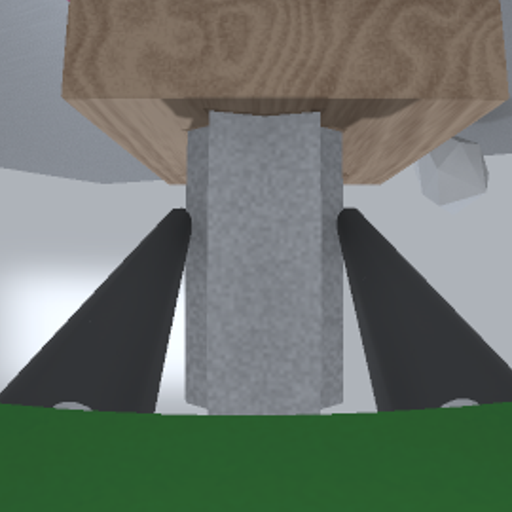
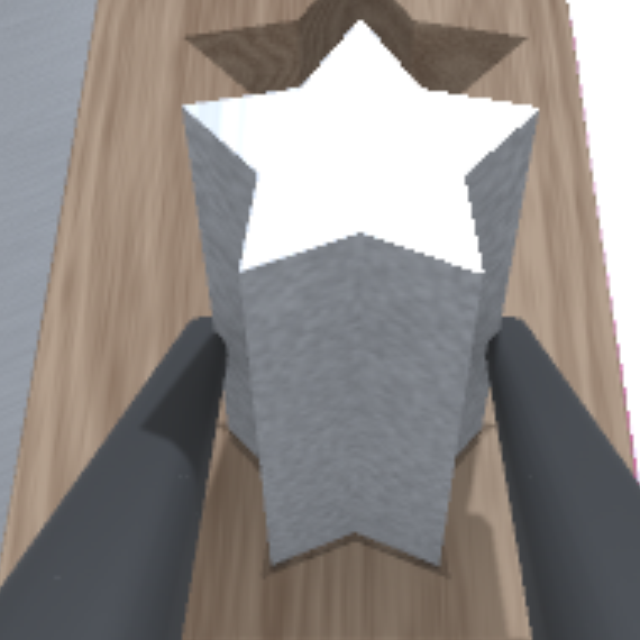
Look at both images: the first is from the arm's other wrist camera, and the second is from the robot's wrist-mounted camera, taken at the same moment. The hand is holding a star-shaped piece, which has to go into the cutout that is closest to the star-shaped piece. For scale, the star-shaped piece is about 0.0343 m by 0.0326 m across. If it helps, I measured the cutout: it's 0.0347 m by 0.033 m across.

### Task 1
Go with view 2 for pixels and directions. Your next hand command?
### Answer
It's lined up and straight, so push it straight in.

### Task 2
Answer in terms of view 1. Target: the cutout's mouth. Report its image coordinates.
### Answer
(264,125)

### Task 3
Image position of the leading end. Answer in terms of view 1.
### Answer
(264,126)

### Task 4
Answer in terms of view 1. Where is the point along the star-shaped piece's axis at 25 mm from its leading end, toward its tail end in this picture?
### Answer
(264,244)

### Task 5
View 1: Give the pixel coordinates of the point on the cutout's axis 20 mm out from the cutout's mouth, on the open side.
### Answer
(264,219)

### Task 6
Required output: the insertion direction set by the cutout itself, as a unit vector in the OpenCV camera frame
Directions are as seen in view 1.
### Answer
[-0.01, -0.99, 0.16]

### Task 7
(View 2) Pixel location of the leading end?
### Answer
(355,464)

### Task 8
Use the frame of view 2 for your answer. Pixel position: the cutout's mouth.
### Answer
(355,464)

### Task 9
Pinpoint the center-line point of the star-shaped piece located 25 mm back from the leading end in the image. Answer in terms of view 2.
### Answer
(357,358)

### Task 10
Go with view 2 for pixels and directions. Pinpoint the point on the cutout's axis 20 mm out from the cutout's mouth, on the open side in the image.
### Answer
(355,383)

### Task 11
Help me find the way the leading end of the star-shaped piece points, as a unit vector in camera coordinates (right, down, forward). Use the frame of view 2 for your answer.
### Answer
[-0.01, 0.56, 0.83]

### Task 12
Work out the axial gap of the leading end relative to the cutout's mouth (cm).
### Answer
0.0

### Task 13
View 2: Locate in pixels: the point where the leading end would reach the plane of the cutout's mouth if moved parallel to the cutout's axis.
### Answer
(355,465)

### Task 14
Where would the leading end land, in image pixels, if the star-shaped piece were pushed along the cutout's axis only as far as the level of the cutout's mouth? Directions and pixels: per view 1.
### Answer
(264,125)
